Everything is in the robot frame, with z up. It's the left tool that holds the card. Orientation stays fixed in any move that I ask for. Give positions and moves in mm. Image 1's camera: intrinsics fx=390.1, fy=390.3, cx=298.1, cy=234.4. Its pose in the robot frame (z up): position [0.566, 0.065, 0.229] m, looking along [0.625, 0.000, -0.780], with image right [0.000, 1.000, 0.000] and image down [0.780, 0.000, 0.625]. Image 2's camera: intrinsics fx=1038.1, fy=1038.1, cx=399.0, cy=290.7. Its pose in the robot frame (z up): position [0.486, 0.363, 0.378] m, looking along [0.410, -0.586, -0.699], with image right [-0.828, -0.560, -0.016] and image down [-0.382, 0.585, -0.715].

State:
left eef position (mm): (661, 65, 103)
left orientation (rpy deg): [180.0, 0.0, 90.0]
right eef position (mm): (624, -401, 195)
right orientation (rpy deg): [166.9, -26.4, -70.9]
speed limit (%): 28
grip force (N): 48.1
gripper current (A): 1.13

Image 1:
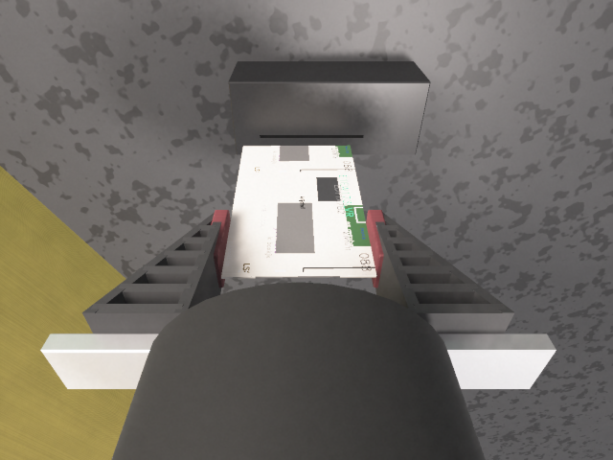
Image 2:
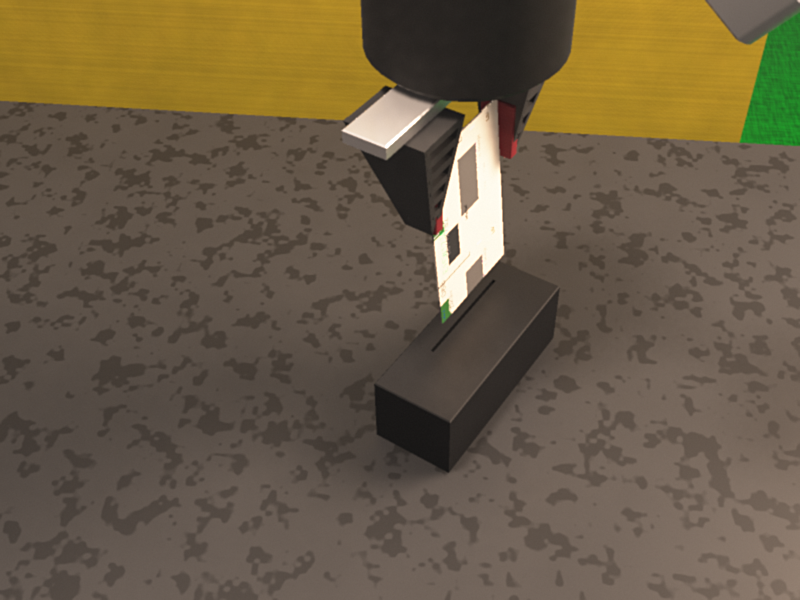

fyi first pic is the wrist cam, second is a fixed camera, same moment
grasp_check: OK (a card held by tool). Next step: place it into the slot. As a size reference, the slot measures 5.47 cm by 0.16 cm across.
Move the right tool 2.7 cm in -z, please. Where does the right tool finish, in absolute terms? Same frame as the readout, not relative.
(624, -401, 168)
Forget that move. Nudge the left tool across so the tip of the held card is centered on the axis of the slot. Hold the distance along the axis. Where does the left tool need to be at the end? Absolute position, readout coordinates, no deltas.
(661, 73, 103)
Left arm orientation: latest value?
[180.0, 0.0, 90.0]
